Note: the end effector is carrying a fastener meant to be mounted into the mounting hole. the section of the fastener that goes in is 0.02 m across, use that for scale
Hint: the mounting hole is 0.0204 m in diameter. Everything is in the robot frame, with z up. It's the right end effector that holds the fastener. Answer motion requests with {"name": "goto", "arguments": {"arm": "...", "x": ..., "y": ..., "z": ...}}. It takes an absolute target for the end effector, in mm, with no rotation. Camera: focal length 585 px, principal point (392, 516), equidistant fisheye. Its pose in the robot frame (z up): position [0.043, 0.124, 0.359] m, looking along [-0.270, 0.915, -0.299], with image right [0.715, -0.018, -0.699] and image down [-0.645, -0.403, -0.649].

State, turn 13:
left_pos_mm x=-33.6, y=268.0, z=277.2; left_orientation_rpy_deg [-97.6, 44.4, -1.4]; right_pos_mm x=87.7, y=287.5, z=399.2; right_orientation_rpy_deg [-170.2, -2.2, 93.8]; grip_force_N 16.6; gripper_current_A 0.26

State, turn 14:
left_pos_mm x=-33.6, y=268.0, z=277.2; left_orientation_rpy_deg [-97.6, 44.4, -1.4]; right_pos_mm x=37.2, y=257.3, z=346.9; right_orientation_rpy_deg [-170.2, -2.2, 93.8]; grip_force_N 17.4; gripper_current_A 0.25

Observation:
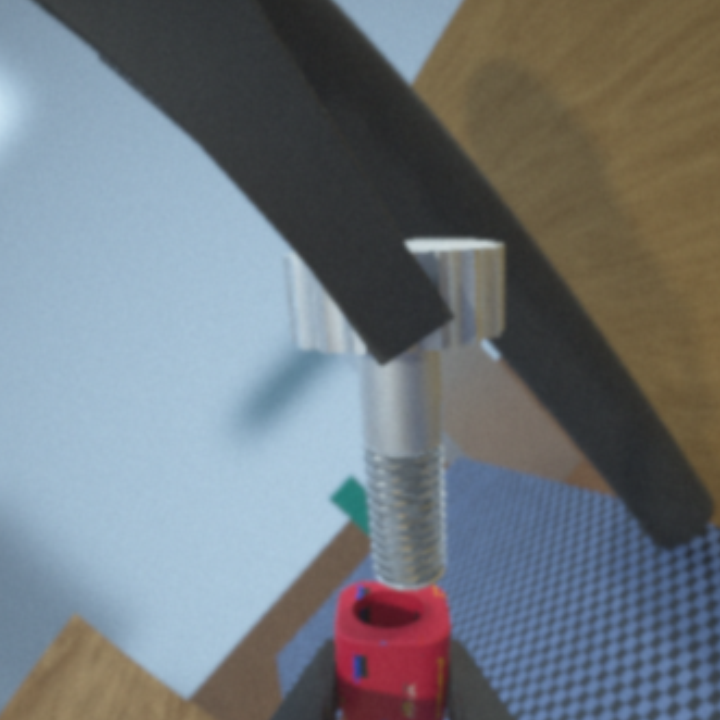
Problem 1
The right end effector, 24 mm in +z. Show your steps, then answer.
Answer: Now at x=37.2, y=257.3, z=346.9
Move by x=0.0, y=0.0, z=24.0
x: 37.2 + 0.0 = 37.2
y: 257.3 + 0.0 = 257.3
z: 346.9 + 24.0 = 370.9
=> {"name": "goto", "arguments": {"arm": "right", "x": 37.2, "y": 257.3, "z": 370.9}}
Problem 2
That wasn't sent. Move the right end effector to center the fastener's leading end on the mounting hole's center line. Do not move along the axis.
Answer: {"name": "goto", "arguments": {"arm": "right", "x": 33.0, "y": 255.0, "z": 351.1}}
